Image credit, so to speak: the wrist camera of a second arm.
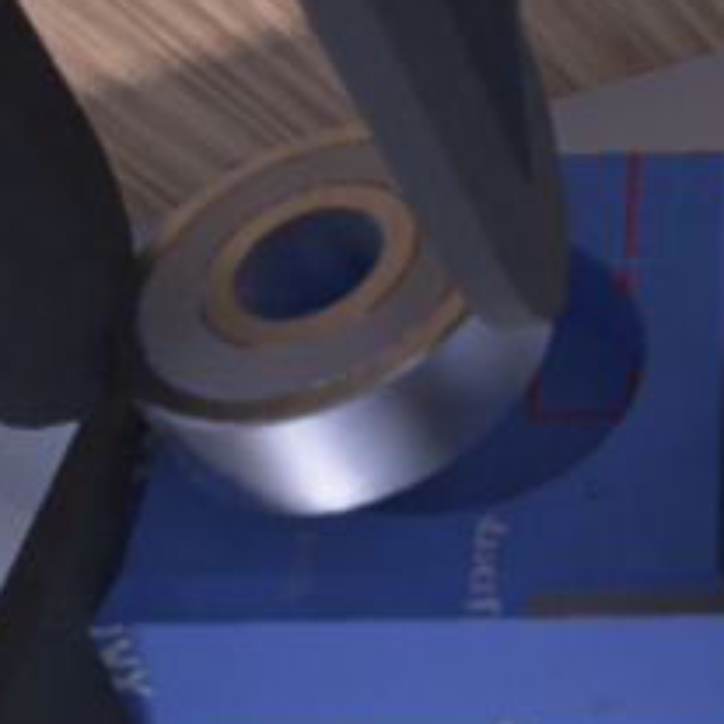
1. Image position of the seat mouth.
(446, 357)
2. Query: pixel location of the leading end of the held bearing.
(359, 350)
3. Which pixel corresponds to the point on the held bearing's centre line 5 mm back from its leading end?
(329, 299)
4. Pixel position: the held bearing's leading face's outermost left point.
(168, 426)
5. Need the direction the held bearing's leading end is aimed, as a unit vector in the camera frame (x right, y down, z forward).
[0.23, 0.68, 0.70]
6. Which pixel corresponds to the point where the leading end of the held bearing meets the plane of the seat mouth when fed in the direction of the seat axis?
(373, 405)
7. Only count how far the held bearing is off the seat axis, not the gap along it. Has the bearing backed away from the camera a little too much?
No
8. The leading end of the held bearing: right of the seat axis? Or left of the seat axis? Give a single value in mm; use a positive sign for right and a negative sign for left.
-5.6
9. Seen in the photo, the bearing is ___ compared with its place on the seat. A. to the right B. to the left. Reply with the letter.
B
